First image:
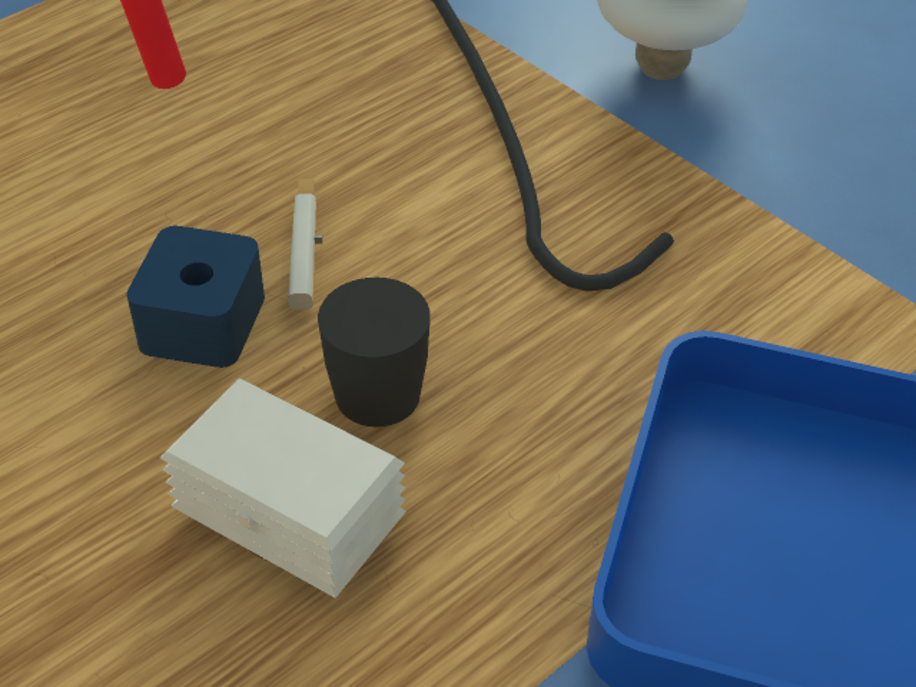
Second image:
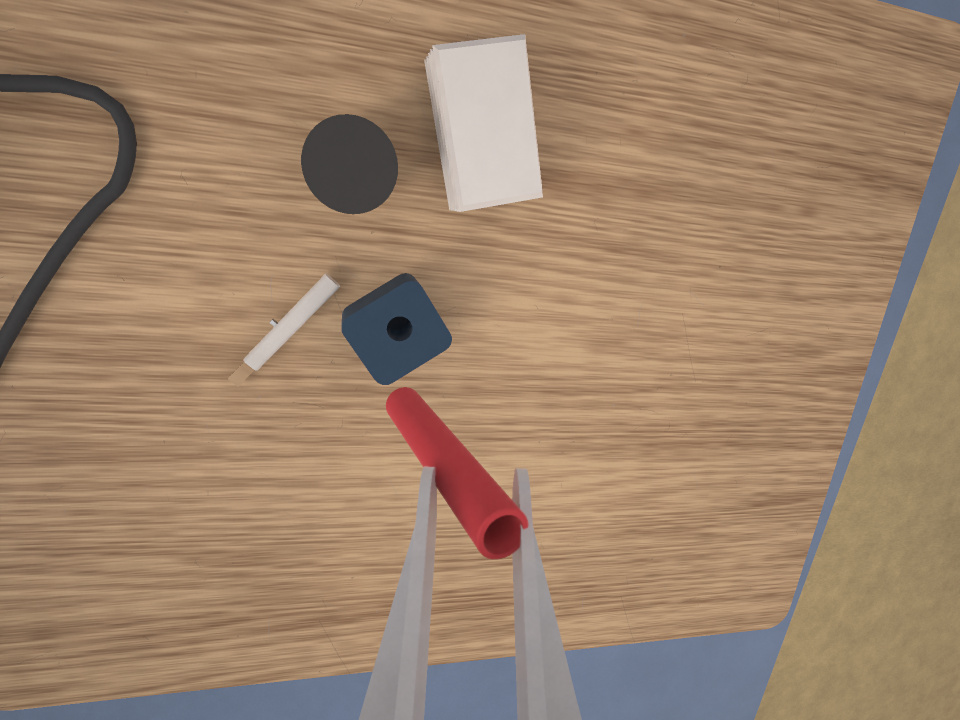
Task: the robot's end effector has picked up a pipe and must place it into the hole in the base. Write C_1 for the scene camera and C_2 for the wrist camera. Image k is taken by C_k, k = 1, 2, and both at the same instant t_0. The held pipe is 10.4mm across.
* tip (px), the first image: (168,76)
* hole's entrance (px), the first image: (196,273)
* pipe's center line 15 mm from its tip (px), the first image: (153,35)
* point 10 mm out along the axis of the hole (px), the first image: (192,250)
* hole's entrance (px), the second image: (399,328)
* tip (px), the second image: (403,404)
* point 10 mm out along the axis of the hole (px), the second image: (401,334)
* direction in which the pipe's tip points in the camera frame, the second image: [-0.39, -0.26, 0.88]
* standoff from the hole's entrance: 70.2 mm
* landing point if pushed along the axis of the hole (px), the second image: (387,341)
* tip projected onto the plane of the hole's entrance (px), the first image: (199,258)
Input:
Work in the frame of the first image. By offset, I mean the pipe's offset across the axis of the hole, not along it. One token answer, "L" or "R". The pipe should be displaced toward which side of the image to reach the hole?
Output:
L
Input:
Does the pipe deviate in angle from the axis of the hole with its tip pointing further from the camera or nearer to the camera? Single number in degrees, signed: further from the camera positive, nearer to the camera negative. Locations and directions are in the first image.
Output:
6.0
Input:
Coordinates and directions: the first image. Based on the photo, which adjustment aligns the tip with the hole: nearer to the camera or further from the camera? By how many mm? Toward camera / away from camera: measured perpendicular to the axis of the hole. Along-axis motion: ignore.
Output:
7.2 mm nearer
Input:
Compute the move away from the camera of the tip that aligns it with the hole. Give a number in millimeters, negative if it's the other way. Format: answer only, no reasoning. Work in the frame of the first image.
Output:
-7.2
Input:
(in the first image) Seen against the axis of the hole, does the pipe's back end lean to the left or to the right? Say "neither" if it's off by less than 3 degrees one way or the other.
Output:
left
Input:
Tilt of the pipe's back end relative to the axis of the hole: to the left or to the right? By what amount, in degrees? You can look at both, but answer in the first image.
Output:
7.8 degrees left
